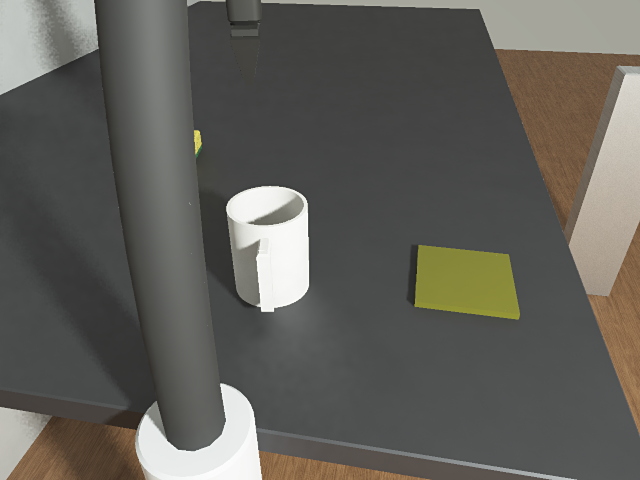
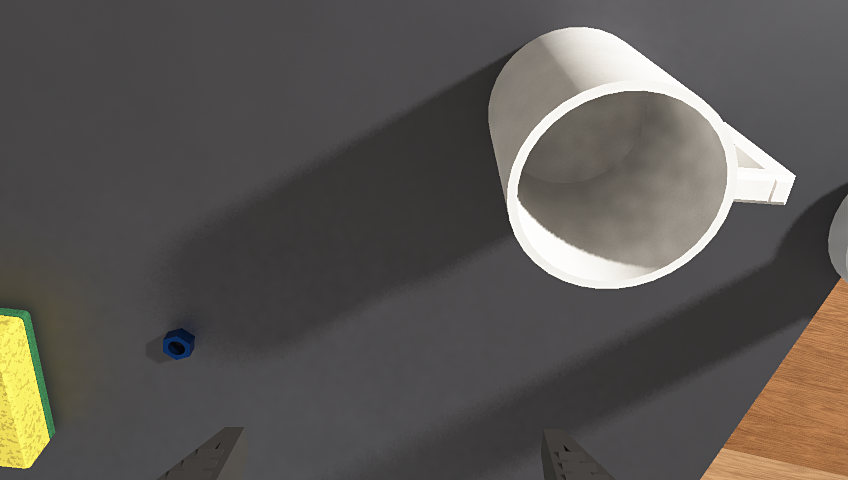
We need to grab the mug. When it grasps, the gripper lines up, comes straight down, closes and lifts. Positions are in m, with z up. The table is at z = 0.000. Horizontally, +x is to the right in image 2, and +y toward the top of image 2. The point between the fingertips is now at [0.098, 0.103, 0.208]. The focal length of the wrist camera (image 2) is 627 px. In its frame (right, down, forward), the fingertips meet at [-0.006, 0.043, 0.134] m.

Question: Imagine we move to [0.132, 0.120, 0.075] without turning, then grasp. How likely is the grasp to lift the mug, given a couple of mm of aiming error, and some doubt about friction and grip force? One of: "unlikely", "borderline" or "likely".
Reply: likely

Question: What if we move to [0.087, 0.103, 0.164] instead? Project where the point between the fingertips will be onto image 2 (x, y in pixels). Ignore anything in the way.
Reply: [362, 318]

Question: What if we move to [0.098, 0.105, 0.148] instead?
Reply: [406, 284]

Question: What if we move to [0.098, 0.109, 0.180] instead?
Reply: [398, 340]

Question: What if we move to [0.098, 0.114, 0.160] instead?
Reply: [404, 278]
